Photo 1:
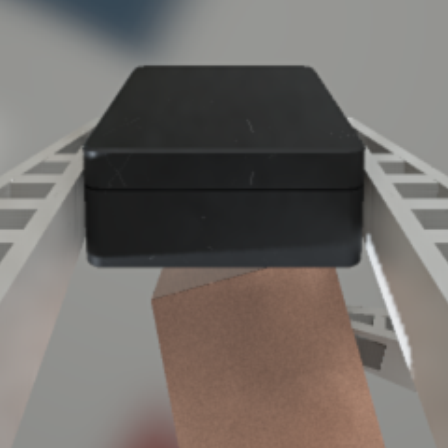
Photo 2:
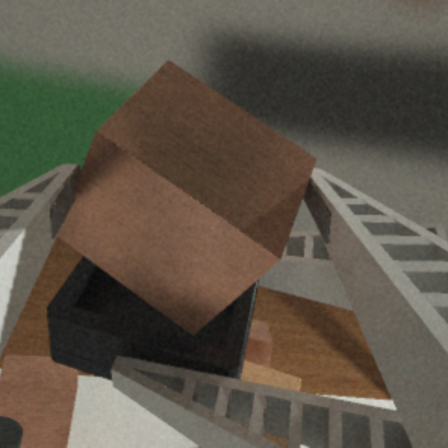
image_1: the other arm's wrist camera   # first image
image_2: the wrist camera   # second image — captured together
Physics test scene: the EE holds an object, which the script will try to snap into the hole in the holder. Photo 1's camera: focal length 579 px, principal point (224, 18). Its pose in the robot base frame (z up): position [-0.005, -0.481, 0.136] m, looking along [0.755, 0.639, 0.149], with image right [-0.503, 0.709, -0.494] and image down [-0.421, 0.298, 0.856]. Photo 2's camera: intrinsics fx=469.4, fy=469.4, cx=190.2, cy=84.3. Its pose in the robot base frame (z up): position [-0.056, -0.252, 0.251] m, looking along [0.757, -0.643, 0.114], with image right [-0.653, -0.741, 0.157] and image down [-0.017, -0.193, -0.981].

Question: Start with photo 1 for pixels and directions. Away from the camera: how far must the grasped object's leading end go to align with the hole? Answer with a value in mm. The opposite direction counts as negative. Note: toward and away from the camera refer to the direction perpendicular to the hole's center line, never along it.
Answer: -3.6
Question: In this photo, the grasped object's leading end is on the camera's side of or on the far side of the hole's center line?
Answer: far side
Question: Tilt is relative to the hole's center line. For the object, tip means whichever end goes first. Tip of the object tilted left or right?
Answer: Left
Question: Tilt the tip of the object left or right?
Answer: Right
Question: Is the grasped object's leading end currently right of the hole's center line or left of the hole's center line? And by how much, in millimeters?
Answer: right, 2.3 mm
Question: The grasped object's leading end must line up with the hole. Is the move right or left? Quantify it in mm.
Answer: left, 2.3 mm
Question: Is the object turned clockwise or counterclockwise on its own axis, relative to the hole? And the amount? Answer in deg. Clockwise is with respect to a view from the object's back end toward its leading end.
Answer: clockwise, 7°
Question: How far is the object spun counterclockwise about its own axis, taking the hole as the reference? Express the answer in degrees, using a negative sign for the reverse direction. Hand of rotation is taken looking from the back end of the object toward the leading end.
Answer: -7
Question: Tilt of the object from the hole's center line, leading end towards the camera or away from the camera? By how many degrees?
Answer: away, 24°
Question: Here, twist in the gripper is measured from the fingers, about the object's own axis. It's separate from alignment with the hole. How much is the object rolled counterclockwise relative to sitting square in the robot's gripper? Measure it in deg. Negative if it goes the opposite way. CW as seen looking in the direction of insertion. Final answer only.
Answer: -26
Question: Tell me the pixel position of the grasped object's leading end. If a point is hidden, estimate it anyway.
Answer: (232, 260)
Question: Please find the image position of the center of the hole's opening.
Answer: (223, 189)
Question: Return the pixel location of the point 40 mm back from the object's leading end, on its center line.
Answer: (272, 431)
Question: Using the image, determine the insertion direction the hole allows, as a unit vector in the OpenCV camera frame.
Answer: [0.00, -0.99, -0.14]
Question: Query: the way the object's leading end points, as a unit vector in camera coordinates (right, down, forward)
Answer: [-0.24, -0.93, 0.27]
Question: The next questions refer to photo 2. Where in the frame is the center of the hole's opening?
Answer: (161, 281)
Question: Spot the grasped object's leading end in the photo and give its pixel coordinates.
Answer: (152, 239)
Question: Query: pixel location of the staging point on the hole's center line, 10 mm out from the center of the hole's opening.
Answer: (162, 261)
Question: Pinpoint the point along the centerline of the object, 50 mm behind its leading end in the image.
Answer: (205, 162)
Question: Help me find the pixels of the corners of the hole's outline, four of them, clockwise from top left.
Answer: (115, 230), (245, 262), (224, 350), (66, 304)
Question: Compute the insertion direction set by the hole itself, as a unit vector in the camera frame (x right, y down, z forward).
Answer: [-0.05, 0.92, 0.38]
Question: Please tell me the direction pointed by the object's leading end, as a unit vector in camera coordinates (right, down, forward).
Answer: [-0.37, 0.67, 0.65]
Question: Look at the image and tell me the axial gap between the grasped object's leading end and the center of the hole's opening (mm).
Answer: 21.5 mm
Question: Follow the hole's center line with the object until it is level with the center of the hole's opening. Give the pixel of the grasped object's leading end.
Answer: (151, 283)
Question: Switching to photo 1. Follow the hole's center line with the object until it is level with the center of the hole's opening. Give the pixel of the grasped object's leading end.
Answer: (232, 183)
